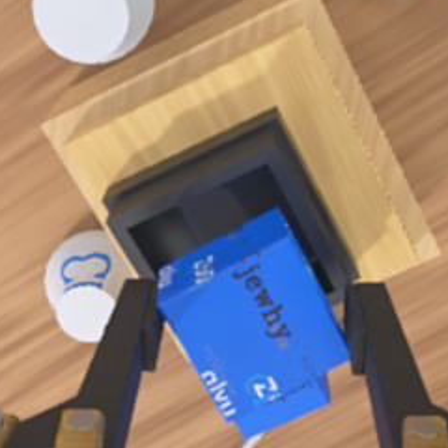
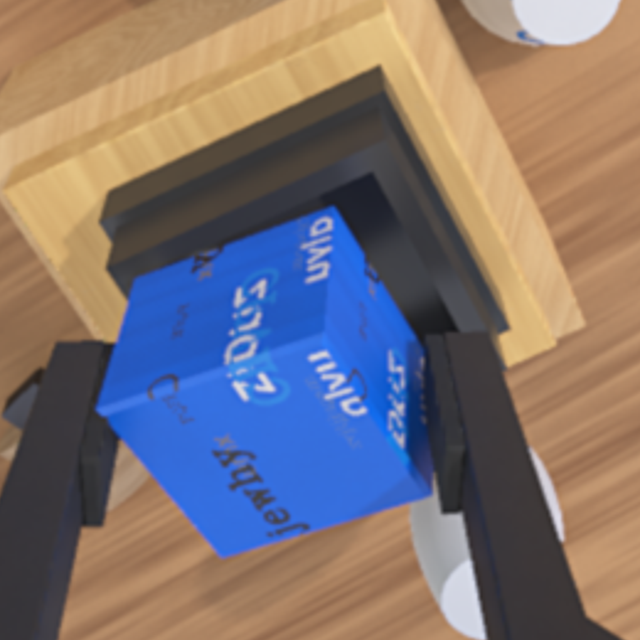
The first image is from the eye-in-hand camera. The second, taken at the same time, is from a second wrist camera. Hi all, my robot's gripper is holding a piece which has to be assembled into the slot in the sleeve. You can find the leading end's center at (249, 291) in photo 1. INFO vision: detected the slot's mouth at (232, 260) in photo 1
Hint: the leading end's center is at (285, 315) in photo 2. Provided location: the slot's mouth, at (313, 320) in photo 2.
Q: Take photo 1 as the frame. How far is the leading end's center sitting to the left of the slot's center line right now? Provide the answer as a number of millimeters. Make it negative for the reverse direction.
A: -4.3
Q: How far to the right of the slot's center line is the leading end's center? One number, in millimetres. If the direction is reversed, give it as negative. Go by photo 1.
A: 4.3
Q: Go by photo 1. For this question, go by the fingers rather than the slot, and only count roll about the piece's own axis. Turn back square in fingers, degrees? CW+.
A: +28°
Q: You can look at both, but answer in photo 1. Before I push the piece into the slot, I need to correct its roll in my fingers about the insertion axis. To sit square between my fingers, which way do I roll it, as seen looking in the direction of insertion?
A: Clockwise
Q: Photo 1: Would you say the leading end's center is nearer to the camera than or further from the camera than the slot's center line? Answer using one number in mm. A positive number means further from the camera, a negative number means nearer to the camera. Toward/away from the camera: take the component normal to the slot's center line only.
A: 5.2
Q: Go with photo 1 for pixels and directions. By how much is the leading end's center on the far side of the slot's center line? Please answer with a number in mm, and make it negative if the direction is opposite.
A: 5.2
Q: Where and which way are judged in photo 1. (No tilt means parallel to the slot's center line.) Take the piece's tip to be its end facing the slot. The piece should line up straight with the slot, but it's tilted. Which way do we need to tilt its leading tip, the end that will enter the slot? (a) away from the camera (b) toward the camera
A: b
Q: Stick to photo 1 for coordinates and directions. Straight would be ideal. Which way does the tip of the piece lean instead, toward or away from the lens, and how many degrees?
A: Away from the lens, 9°
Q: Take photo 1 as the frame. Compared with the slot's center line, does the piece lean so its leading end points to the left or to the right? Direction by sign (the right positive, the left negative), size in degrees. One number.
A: -5
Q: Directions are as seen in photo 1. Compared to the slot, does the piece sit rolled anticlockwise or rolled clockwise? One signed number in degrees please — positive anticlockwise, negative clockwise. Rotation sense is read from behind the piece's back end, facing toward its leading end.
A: 0
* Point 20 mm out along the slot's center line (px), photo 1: (229, 303)
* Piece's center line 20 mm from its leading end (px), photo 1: (256, 326)
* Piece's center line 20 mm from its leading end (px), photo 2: (270, 435)
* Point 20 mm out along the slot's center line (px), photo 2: (316, 418)
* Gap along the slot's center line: 5.6 mm
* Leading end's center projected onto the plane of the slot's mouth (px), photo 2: (285, 291)
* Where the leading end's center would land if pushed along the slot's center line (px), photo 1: (249, 279)
